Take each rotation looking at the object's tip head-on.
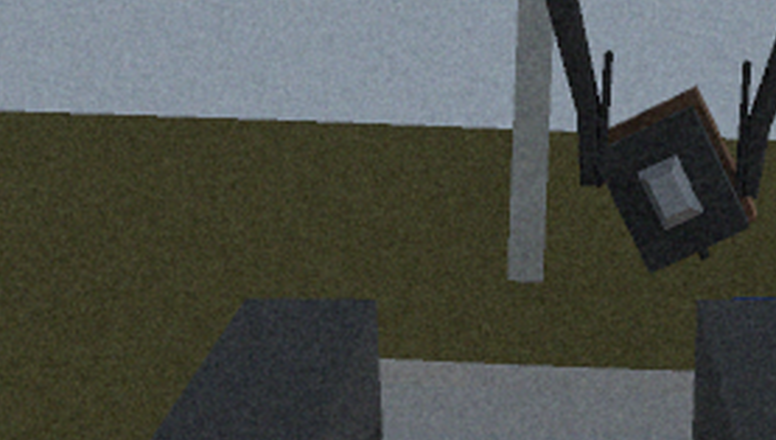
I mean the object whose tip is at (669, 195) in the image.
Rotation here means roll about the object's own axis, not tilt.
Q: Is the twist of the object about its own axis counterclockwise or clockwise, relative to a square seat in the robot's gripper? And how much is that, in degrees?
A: Counterclockwise, 30°
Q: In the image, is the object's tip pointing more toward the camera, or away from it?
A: Toward
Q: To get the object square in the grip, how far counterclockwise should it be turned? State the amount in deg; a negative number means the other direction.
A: -30
